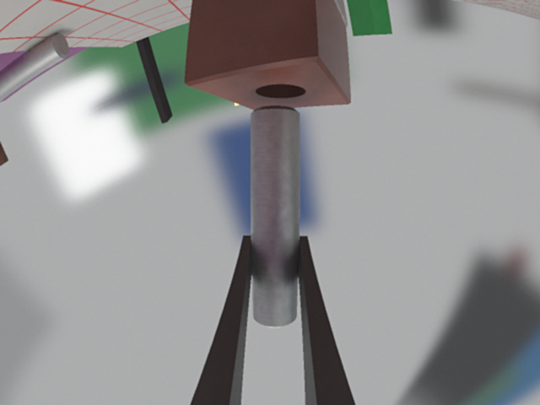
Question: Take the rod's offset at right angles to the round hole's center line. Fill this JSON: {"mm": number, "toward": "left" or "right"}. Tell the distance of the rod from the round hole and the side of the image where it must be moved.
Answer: {"mm": 2.6, "toward": "right"}
